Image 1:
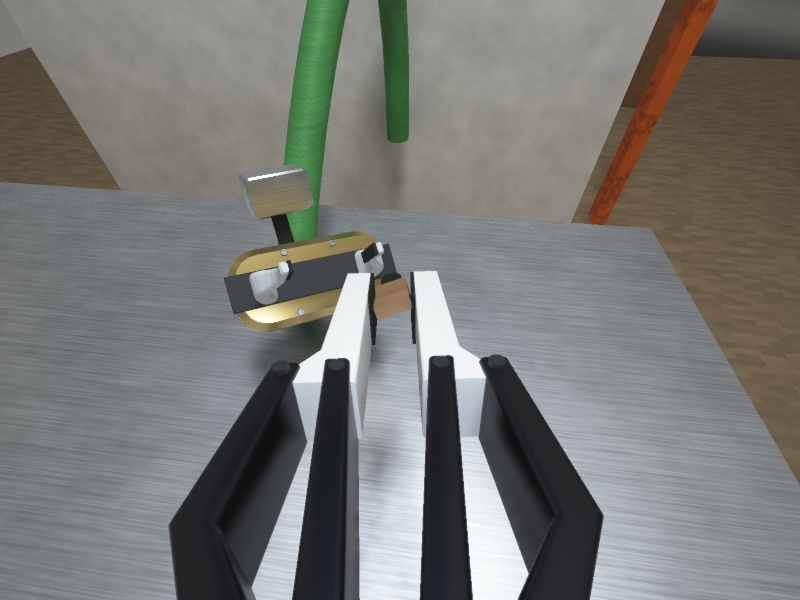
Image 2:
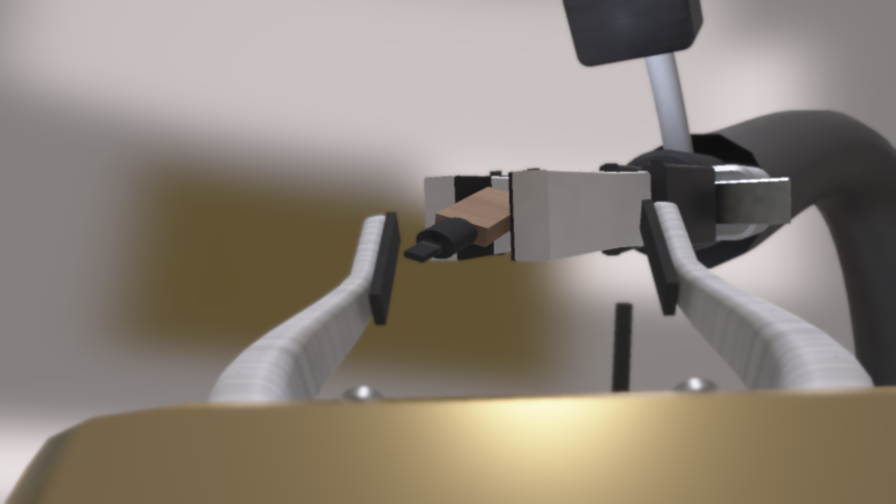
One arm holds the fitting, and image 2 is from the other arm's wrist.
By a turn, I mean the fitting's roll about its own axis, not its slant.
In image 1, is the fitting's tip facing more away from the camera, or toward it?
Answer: Away
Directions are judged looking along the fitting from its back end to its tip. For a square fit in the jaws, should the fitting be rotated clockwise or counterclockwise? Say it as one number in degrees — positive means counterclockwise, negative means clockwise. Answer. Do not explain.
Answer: -17
